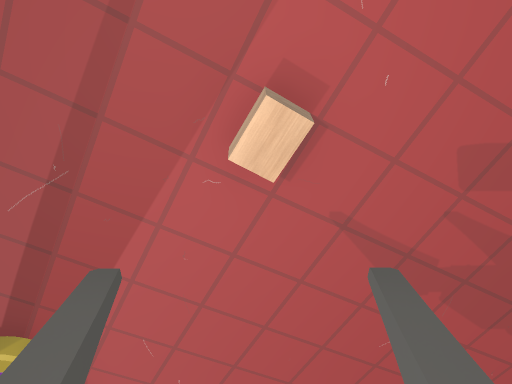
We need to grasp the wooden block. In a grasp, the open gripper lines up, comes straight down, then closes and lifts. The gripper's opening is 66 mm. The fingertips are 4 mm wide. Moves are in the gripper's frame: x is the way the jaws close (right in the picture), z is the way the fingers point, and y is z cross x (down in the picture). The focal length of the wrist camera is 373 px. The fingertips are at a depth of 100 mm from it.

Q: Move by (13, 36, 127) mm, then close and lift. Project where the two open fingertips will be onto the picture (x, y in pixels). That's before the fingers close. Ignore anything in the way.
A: (212, 175) and (320, 175)

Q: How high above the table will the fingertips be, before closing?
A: 11 mm

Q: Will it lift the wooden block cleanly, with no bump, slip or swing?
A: No

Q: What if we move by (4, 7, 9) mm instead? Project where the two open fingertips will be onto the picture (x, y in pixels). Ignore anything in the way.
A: (146, 271) and (368, 270)

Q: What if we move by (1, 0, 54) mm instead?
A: (164, 178) and (332, 178)

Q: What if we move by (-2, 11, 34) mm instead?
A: (147, 230) and (331, 230)

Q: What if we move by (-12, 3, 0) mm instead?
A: (77, 281) and (322, 280)

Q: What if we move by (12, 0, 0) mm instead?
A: (167, 272) and (414, 271)
